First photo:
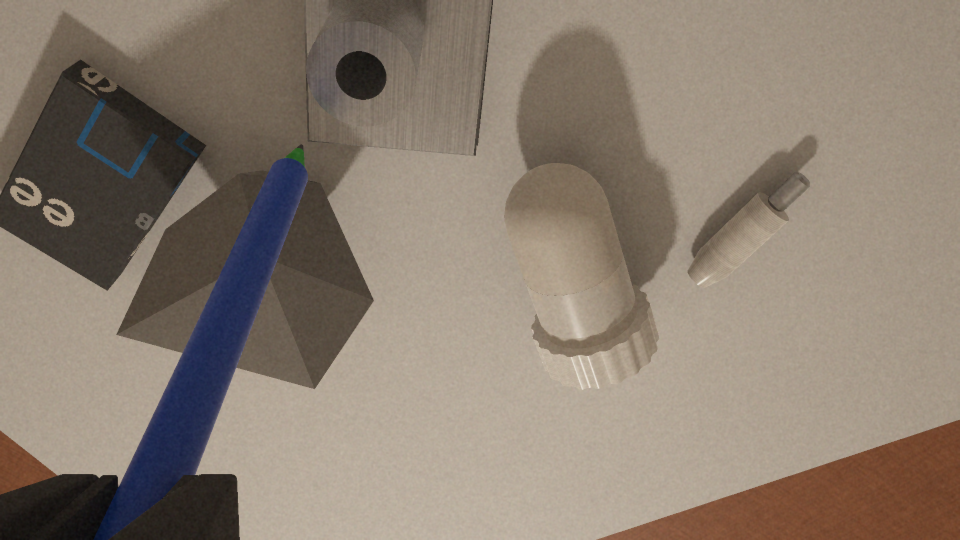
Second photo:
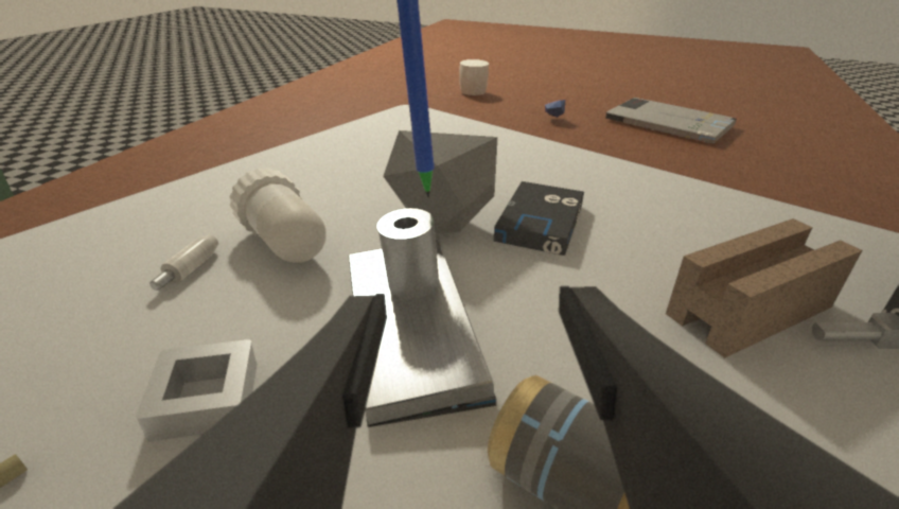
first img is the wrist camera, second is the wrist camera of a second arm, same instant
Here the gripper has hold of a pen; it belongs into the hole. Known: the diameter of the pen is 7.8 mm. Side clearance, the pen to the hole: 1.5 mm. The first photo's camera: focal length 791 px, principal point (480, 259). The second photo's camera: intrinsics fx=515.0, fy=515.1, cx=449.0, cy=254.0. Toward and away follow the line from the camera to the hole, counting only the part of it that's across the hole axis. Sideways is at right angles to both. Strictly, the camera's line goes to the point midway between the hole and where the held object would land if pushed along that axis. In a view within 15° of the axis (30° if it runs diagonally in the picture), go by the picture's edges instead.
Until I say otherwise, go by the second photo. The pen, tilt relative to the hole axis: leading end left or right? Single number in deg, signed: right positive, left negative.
0
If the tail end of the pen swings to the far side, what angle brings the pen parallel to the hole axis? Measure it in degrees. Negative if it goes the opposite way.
0
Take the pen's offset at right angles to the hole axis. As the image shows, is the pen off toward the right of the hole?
Yes
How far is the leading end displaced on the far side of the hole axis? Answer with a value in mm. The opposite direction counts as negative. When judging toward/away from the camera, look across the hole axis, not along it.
18.3
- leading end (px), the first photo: (301, 145)
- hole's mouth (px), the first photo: (361, 75)
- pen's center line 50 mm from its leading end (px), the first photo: (246, 275)
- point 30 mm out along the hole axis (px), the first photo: (340, 136)
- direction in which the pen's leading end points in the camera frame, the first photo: [0.00, -0.56, 0.83]
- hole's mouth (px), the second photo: (405, 223)
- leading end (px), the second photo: (428, 197)
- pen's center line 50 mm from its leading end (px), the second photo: (416, 82)
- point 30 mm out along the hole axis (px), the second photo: (396, 154)
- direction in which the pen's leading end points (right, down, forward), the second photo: [0.07, 0.82, 0.56]
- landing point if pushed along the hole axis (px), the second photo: (428, 199)
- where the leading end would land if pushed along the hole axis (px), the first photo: (302, 143)
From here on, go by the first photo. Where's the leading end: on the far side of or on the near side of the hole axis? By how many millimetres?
far side, 20.3 mm
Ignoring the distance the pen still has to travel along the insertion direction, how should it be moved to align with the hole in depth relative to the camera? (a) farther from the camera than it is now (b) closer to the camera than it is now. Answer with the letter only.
b
